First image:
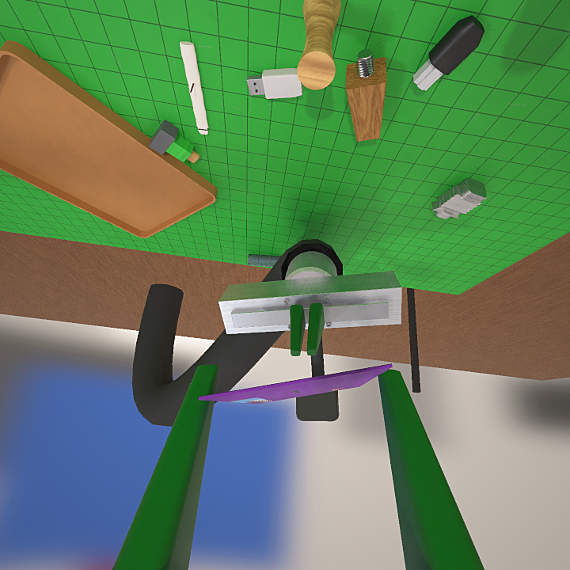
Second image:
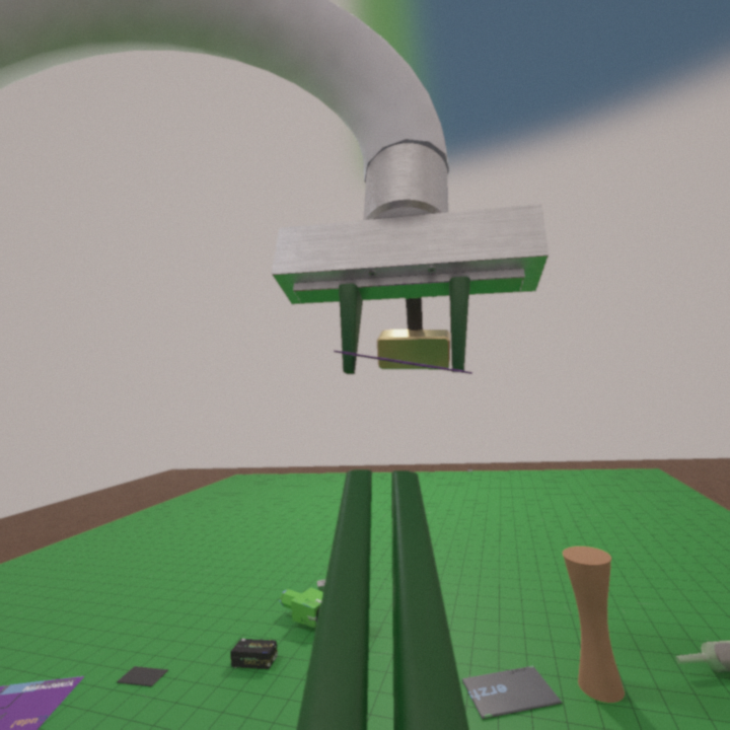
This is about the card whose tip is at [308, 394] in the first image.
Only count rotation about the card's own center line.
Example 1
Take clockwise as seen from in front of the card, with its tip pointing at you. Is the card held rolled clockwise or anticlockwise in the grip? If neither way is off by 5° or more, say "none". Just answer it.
clockwise

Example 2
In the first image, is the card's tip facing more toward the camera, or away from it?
away

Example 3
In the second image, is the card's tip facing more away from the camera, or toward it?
toward

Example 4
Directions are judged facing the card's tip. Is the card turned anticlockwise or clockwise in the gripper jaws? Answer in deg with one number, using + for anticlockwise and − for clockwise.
-10.4
